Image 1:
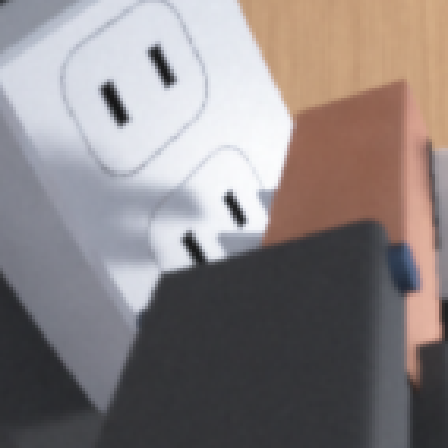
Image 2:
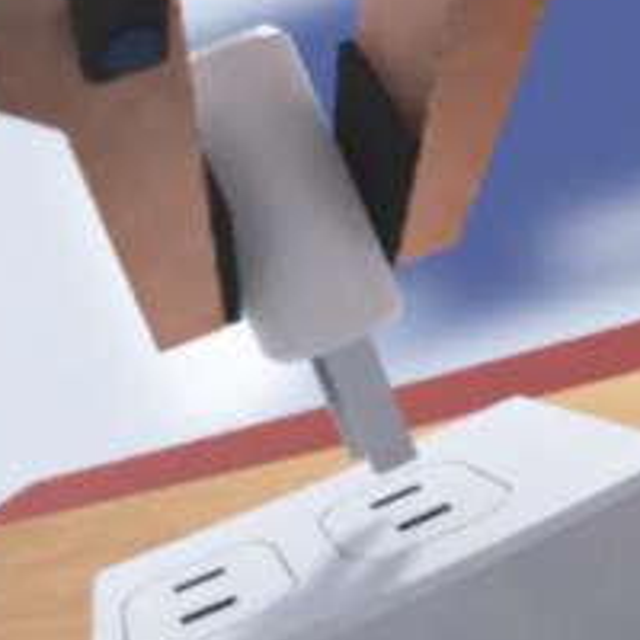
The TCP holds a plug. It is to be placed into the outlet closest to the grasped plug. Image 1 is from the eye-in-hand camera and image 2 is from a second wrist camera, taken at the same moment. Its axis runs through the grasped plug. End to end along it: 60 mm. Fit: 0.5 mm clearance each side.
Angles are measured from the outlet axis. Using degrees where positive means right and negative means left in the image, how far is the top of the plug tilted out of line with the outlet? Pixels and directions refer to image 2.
-2°
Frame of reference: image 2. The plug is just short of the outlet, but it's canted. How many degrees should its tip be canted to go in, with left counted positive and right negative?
+2°
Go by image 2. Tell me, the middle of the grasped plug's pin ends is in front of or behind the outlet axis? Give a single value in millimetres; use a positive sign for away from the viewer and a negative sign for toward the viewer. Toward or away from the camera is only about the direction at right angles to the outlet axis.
0.0
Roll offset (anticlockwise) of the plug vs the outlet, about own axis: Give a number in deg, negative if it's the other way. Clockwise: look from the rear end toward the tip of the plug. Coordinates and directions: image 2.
0
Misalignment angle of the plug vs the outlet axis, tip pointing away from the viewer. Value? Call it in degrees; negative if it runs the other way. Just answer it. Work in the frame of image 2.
-1
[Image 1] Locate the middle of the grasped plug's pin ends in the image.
(243, 226)
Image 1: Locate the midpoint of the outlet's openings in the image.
(215, 230)
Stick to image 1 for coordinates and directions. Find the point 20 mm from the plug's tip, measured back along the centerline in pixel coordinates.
(329, 225)
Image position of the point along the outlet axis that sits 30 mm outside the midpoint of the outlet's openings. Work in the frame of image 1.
(342, 238)
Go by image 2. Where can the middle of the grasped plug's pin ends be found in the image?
(384, 459)
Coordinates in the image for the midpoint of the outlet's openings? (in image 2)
(409, 506)
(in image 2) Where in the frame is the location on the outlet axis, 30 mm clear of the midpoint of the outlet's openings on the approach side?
(337, 306)
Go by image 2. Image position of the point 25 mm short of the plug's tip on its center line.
(314, 293)
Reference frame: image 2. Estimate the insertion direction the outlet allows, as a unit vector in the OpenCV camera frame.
[0.35, 0.92, 0.17]
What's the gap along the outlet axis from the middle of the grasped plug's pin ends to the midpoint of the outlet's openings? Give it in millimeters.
7.7 mm
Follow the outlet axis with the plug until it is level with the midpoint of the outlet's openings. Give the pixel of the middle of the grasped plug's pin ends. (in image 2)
(401, 509)
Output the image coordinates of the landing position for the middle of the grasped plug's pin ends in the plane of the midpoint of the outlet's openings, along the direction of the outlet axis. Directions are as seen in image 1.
(214, 224)
